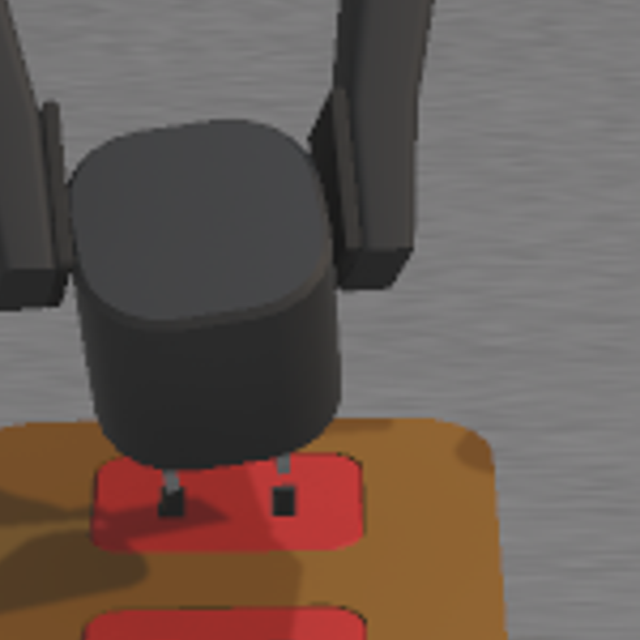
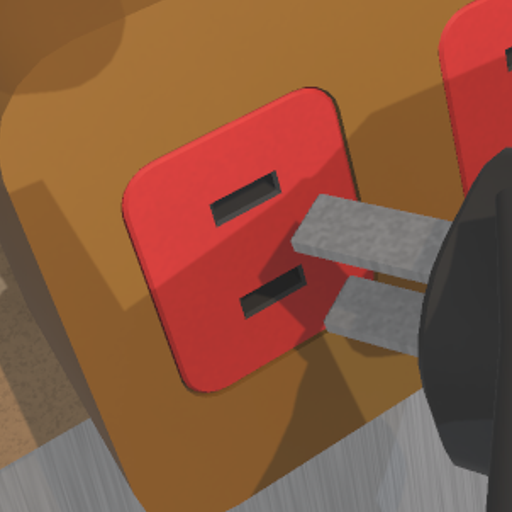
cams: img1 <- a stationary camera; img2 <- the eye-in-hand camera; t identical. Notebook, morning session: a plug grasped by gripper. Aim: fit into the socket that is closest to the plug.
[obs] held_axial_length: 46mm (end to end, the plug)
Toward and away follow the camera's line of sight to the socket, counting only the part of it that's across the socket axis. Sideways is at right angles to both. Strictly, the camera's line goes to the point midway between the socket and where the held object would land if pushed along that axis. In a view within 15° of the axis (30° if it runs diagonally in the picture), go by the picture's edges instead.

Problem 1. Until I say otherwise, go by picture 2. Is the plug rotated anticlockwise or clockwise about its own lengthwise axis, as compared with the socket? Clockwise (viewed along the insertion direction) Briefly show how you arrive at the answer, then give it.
Across its leading end, its midline runs from (306, 287) to (334, 239)
Matched to the socket, that would run from (305, 284) to (335, 242)
So it's rolled about 8° anticlockwise
So: Anticlockwise

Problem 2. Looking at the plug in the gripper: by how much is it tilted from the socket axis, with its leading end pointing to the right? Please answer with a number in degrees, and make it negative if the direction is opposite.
-27

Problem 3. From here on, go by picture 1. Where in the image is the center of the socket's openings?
(227, 501)

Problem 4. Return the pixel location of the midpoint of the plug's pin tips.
(224, 461)

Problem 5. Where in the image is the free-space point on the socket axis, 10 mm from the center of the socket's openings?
(224, 422)

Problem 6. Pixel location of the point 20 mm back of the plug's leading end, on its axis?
(212, 360)

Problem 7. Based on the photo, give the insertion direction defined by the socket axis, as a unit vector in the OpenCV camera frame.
[-0.03, 0.85, 0.53]

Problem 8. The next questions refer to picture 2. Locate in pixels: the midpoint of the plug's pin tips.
(320, 263)

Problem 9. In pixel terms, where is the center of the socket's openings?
(260, 246)

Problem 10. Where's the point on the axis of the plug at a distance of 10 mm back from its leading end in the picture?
(408, 284)

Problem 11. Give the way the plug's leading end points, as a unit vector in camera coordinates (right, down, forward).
[-0.86, -0.11, 0.50]

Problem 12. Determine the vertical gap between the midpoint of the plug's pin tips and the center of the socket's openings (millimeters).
6.8

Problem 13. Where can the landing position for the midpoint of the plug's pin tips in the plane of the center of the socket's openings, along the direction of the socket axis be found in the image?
(288, 231)

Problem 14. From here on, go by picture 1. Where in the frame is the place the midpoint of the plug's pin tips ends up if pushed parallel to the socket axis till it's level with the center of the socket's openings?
(226, 515)
